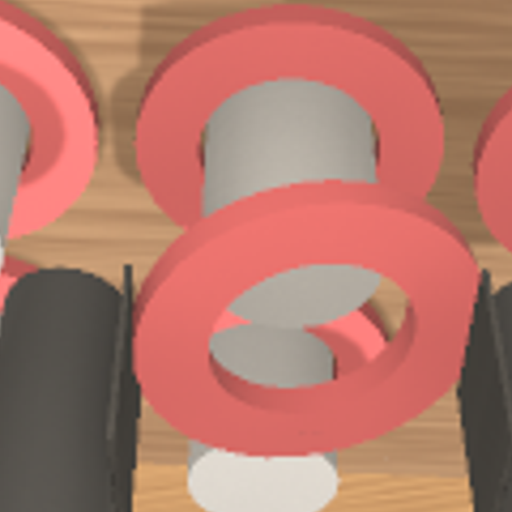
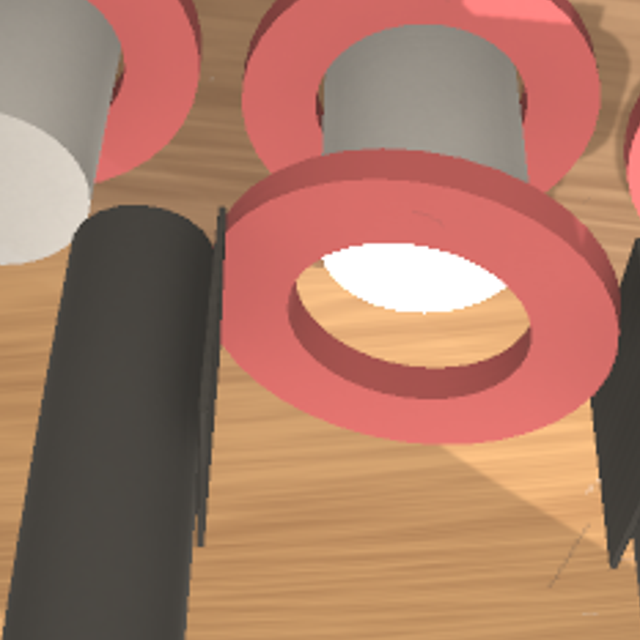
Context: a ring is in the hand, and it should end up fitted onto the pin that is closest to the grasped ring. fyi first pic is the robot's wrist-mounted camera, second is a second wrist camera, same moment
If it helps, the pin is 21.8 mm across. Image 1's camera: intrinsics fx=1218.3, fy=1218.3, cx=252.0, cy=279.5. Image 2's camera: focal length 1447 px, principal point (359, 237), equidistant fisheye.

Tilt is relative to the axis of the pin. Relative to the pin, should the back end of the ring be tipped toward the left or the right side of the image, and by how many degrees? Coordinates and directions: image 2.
Toward the right side, 9.4 degrees
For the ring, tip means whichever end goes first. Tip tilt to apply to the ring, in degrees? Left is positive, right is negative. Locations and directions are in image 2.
+9.4°
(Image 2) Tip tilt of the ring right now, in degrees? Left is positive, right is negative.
-9.4°
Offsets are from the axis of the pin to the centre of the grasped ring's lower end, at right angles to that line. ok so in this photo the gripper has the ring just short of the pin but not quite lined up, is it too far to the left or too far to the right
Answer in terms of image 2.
too far to the left
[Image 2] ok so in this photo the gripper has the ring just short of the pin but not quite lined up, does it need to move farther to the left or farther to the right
farther to the right
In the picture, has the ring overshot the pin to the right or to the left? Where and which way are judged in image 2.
It has overshot to the left.
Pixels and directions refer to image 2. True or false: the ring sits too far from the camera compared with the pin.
False
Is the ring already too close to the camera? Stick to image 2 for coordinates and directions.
Yes
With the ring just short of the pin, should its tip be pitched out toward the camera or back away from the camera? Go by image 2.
Back away from the camera
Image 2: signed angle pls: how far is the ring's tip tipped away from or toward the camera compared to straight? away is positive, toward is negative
-1.8°
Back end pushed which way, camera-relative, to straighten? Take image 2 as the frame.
Toward the camera.
